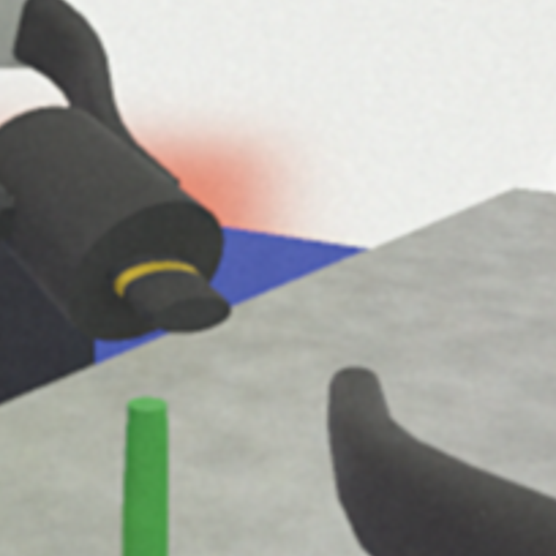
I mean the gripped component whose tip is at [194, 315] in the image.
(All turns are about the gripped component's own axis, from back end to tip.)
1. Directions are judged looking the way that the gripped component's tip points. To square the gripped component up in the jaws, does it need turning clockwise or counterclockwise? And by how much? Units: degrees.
11° clockwise

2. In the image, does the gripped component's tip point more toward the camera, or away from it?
Toward

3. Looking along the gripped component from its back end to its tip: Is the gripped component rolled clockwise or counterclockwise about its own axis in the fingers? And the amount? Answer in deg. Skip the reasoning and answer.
11° counterclockwise
